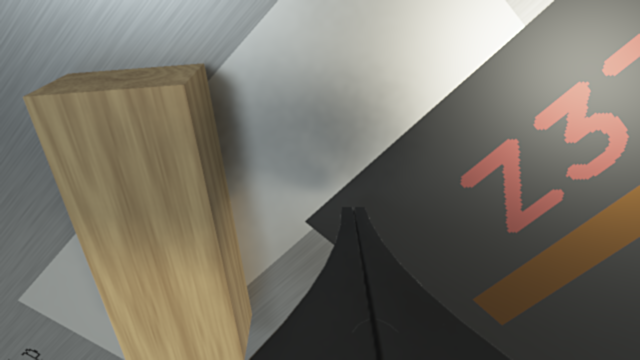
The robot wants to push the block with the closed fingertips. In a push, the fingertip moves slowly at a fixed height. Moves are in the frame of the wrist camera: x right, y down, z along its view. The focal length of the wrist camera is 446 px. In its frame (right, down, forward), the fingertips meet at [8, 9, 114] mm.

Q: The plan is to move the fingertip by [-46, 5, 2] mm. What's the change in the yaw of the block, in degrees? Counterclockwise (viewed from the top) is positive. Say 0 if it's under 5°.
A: 0

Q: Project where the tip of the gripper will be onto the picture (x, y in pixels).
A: [174, 232]

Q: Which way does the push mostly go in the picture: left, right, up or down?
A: left

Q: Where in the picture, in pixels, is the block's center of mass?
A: [163, 230]

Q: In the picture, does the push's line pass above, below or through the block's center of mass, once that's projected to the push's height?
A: Through it

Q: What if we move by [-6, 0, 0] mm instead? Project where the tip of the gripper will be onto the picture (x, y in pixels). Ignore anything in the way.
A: [330, 214]
